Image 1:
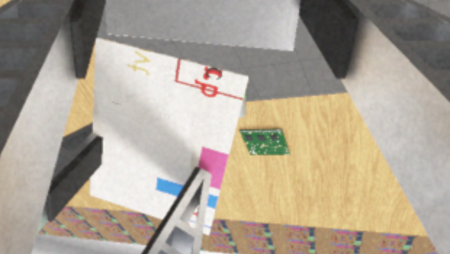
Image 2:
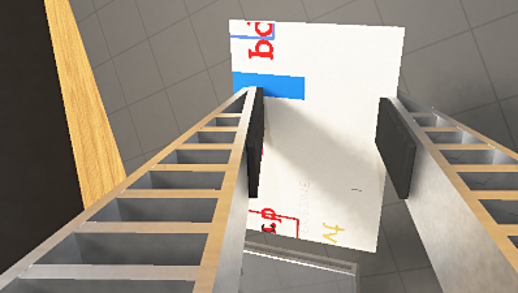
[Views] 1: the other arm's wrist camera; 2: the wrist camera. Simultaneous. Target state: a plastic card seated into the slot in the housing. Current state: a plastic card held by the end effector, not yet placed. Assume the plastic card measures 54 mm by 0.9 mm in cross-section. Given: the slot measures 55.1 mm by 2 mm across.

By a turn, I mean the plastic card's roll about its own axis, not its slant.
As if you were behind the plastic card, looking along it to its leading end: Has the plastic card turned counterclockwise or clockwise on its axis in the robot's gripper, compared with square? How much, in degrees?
clockwise, 14 deg
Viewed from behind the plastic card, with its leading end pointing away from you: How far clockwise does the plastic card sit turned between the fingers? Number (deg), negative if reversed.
14
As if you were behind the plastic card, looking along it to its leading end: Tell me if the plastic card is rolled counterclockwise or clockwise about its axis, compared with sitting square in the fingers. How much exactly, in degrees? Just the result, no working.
clockwise, 14 deg
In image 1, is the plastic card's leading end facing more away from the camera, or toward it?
toward
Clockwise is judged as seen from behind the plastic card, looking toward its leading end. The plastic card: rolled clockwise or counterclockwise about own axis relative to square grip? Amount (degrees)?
clockwise, 14 deg
